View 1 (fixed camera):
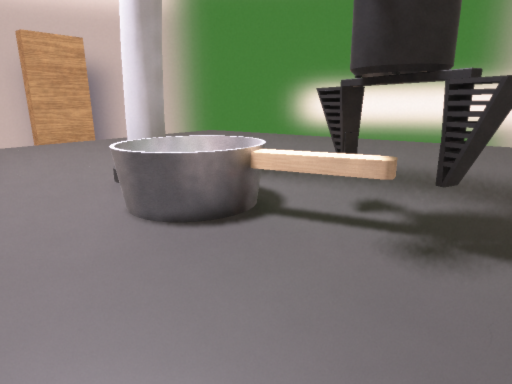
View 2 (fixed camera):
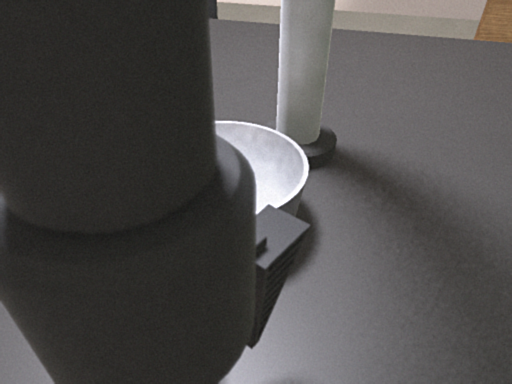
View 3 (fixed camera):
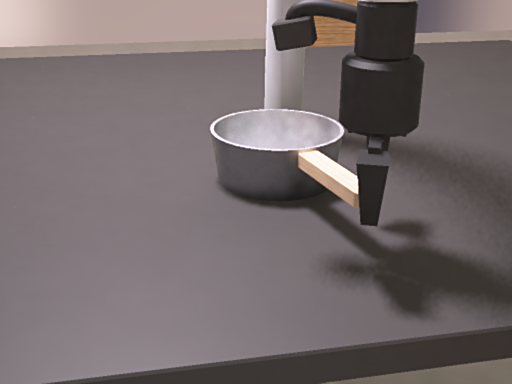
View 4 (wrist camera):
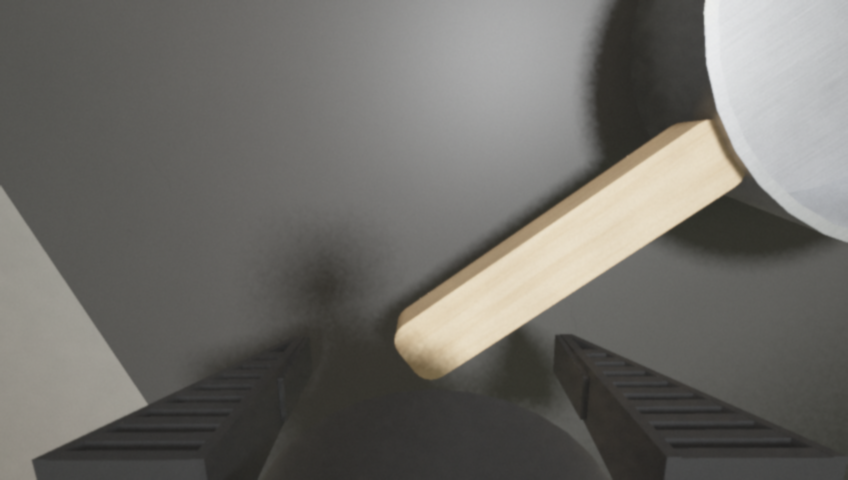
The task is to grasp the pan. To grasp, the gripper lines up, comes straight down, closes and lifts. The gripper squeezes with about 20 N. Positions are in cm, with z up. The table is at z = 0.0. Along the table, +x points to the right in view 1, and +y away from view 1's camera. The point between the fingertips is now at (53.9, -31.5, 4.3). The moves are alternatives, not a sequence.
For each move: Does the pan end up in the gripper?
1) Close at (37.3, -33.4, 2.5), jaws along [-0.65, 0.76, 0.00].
No
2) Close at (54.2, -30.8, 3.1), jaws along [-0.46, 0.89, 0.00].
No
